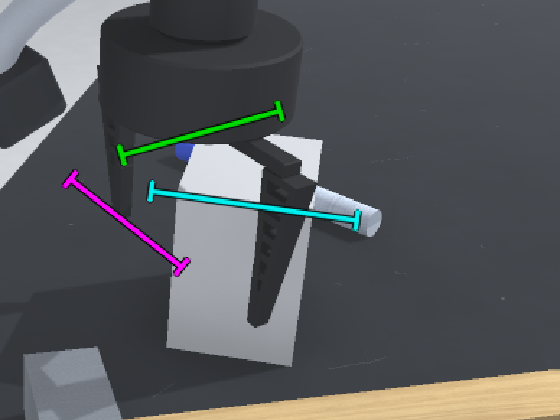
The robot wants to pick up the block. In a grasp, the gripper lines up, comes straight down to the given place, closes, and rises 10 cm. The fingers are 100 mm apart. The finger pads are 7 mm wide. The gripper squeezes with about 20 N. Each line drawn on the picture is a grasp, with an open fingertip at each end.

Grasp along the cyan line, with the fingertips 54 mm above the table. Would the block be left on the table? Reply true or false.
false
